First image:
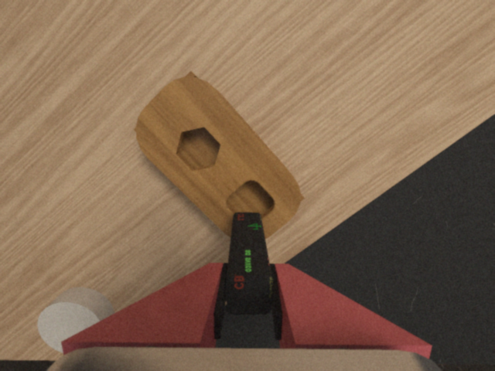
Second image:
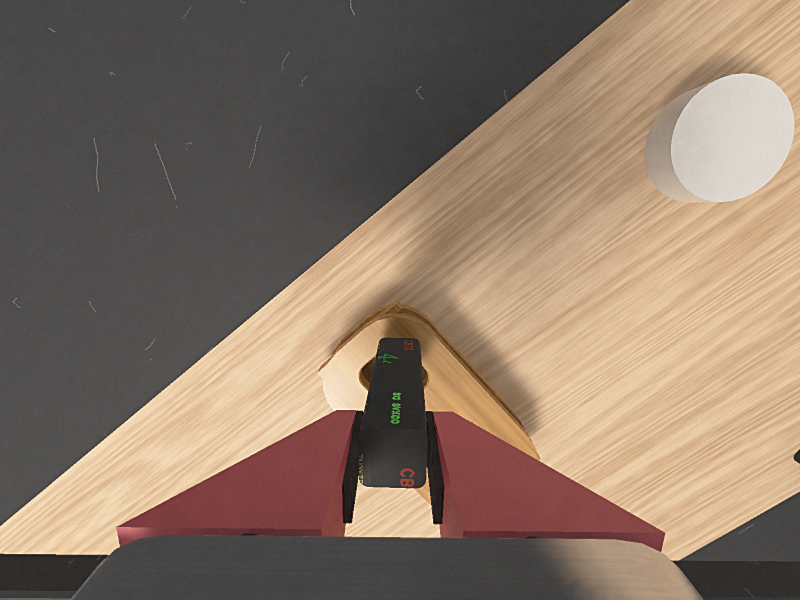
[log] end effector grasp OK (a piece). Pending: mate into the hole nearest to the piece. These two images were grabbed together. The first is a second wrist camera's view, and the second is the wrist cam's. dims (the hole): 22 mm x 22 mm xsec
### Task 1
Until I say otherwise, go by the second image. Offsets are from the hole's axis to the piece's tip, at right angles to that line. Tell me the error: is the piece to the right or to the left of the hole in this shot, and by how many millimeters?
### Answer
To the right, 1.6 millimeters
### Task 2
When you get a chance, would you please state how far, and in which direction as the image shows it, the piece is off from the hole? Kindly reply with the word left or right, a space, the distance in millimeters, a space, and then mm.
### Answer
right 1.6 mm
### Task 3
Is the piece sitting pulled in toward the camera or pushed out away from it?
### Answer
Pulled in toward the camera, 10.4 mm.
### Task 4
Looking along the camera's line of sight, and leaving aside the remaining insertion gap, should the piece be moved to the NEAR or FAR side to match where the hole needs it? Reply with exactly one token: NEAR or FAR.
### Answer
FAR
